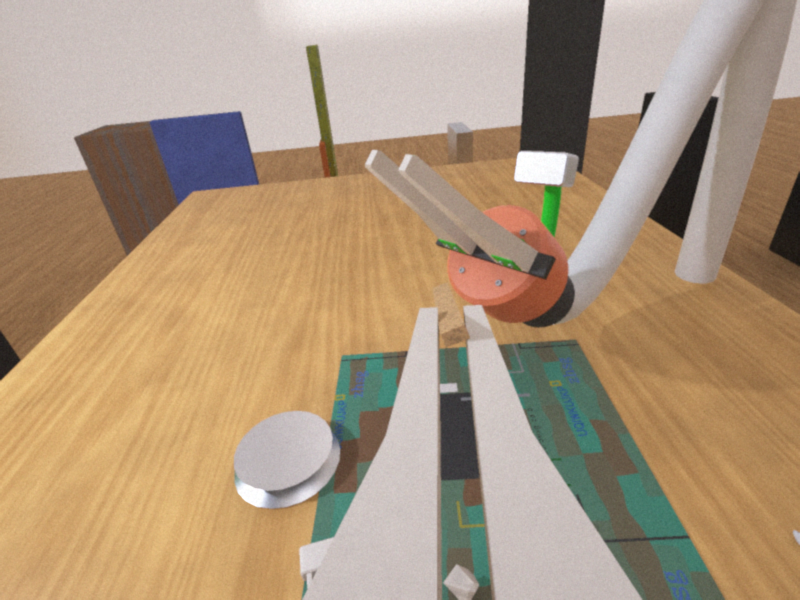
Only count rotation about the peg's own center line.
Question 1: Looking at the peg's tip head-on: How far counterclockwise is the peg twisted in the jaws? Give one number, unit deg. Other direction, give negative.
-18.1
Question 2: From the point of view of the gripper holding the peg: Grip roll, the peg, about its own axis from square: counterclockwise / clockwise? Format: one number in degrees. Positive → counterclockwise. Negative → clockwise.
18.1
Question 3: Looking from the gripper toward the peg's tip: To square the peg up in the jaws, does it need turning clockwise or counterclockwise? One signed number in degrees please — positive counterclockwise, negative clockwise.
-18.1
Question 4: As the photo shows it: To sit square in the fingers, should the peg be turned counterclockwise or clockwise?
clockwise
